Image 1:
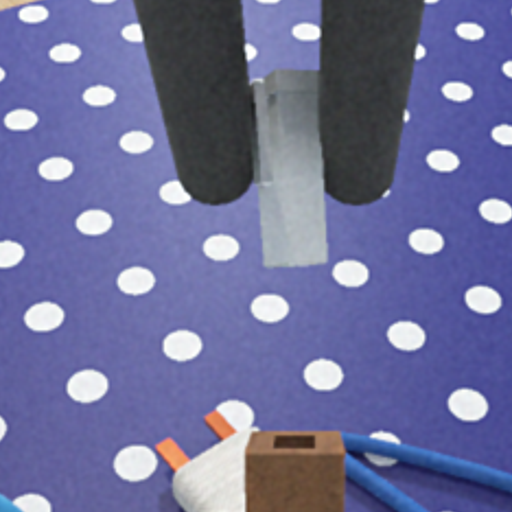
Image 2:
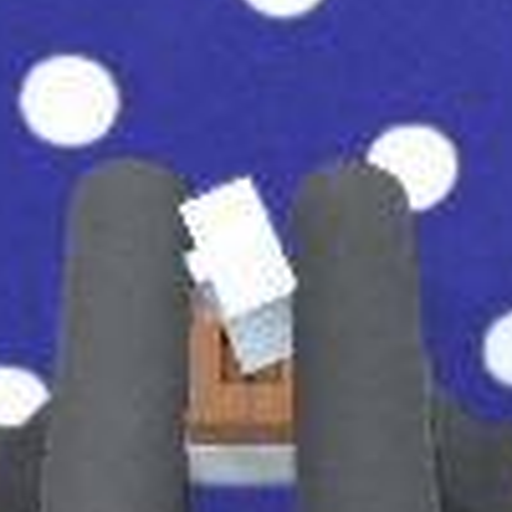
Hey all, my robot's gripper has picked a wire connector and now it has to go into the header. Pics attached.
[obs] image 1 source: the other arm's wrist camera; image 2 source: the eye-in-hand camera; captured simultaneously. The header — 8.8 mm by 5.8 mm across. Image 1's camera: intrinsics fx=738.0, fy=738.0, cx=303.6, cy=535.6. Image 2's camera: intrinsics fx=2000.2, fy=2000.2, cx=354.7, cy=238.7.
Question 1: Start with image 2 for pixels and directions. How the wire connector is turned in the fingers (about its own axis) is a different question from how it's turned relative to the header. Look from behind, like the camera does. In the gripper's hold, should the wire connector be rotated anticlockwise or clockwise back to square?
It should be rotated clockwise by 23 degrees.
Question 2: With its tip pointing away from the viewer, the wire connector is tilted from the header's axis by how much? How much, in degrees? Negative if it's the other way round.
0
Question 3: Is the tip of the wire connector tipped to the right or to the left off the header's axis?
Right
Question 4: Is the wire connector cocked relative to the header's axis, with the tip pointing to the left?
No
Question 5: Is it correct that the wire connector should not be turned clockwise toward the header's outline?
No
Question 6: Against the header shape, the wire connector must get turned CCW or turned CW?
CW
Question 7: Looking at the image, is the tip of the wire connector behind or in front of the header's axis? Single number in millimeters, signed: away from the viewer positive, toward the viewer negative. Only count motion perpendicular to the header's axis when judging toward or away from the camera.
-4.9
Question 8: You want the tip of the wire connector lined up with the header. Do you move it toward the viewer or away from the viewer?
Away
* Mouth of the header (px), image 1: [294, 441]
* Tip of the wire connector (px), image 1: [295, 265]
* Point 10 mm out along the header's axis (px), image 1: [294, 367]
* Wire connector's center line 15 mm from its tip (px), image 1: [285, 126]
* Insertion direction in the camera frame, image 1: [0.00, 0.95, 0.32]
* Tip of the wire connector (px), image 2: [253, 321]
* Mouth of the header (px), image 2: [250, 340]
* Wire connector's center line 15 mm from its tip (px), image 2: [242, 265]
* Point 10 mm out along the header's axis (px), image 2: [251, 309]
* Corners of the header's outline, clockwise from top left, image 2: [220, 296], [280, 296], [281, 384], [219, 384]
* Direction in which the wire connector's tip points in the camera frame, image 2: [0.01, 0.32, 0.95]
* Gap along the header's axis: 22.6 mm
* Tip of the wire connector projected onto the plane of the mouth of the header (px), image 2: [252, 390]
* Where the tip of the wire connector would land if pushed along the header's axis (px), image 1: [295, 449]
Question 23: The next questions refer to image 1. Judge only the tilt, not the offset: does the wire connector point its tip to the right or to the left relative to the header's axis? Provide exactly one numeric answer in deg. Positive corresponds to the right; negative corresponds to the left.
4
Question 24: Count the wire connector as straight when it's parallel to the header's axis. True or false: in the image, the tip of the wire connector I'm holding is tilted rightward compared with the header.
True
